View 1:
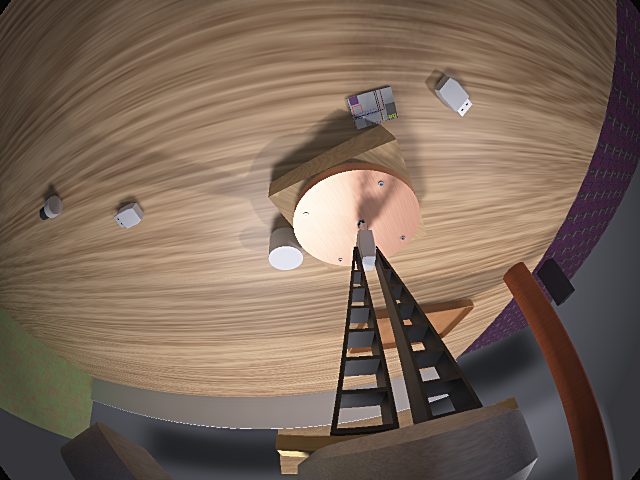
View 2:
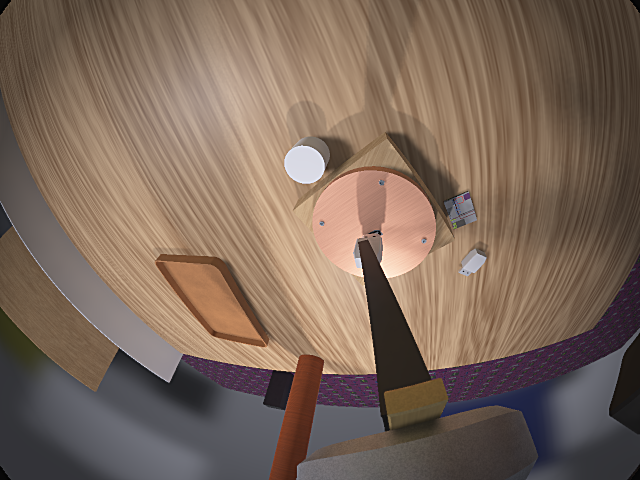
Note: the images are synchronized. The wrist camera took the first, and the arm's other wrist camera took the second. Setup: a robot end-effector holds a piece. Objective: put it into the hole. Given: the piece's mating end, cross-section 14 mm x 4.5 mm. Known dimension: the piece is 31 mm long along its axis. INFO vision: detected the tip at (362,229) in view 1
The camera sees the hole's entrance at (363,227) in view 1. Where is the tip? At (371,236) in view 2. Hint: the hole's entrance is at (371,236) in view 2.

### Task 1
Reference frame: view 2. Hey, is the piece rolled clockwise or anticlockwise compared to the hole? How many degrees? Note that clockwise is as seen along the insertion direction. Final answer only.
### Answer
clockwise, 27°

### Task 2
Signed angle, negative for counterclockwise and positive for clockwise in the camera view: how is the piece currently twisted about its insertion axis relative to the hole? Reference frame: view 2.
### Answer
27°
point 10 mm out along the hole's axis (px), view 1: (365,237)
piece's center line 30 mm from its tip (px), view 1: (367,262)
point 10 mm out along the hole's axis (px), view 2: (370,243)
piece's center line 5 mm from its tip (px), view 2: (370,239)
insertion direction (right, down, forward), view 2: [0.26, -0.55, 0.79]
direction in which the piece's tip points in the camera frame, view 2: [0.26, -0.55, 0.79]
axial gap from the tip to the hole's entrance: 1.6 mm
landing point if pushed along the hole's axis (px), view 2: (371,235)
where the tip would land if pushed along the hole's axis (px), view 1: (361,228)
